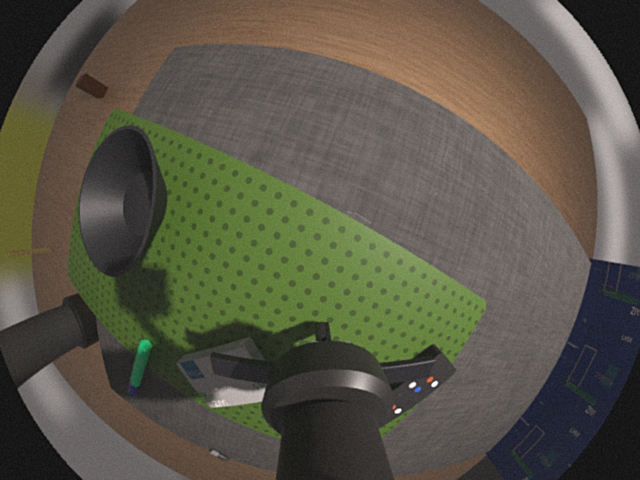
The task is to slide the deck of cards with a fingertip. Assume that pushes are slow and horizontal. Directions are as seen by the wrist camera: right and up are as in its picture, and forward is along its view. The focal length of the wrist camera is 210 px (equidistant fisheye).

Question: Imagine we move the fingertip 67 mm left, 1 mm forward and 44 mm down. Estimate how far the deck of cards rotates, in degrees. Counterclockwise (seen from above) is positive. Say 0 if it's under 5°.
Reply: 0
